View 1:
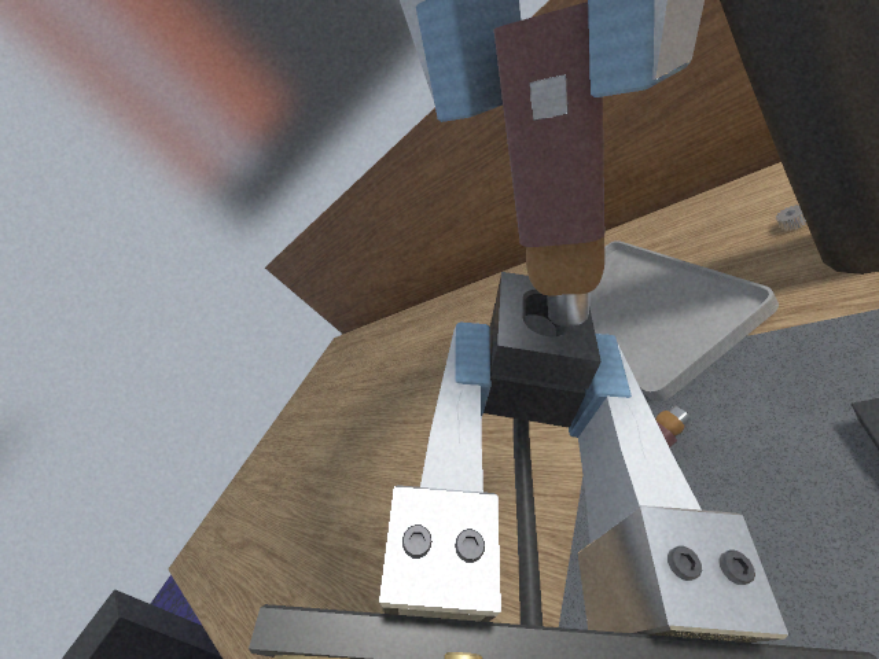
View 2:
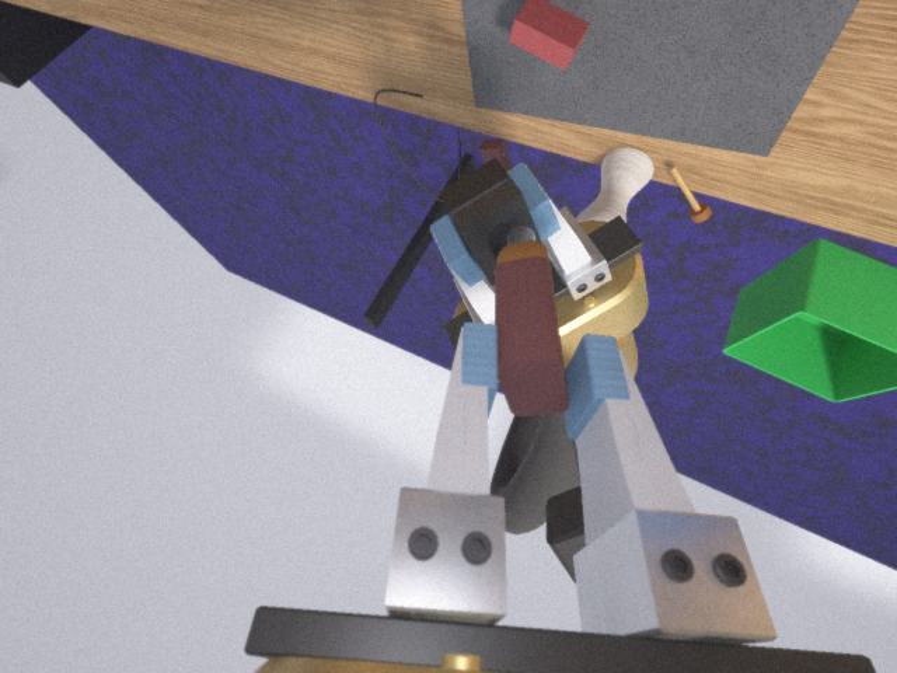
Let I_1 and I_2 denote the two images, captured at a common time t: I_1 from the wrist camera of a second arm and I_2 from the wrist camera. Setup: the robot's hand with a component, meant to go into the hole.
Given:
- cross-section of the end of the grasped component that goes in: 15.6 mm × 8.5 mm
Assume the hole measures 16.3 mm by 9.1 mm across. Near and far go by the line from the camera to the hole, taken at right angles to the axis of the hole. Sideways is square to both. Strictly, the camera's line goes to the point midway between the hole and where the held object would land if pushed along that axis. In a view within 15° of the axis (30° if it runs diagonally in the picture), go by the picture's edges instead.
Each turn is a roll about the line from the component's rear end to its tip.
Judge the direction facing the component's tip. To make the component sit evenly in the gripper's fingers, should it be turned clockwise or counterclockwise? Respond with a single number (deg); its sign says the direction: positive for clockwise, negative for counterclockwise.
-22
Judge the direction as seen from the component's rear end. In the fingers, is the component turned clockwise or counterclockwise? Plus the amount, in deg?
Counterclockwise, 22°
